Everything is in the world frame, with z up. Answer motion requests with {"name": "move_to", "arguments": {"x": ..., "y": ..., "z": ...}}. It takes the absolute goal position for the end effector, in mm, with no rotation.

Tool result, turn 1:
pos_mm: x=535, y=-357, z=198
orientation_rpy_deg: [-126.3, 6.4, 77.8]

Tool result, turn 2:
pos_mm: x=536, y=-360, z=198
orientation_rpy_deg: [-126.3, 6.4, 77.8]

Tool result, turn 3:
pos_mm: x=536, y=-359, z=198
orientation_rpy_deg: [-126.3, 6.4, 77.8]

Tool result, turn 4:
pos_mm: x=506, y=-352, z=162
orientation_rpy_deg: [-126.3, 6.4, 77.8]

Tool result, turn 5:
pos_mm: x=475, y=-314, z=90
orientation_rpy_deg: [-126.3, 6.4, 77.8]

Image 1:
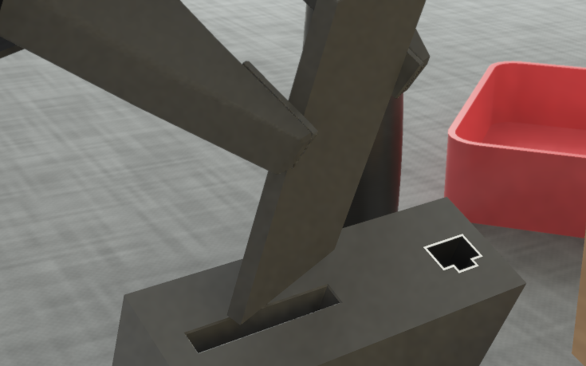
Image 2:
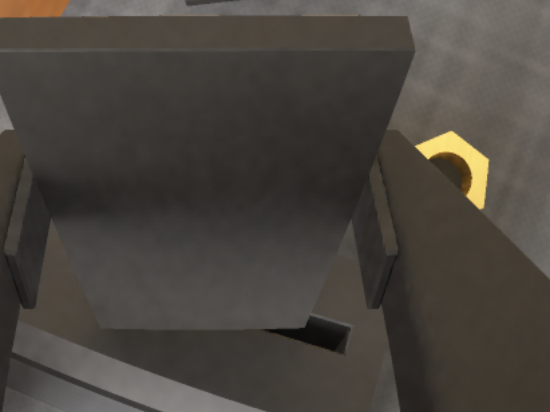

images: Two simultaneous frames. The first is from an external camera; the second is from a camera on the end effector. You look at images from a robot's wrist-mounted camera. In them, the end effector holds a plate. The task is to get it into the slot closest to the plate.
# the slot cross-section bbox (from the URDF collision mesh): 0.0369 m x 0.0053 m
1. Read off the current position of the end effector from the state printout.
x=475, y=-314, z=90

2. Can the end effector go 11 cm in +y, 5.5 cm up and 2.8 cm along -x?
{"name": "move_to", "arguments": {"x": 447, "y": -204, "z": 145}}

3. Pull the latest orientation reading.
[-126.3, 6.4, 77.8]
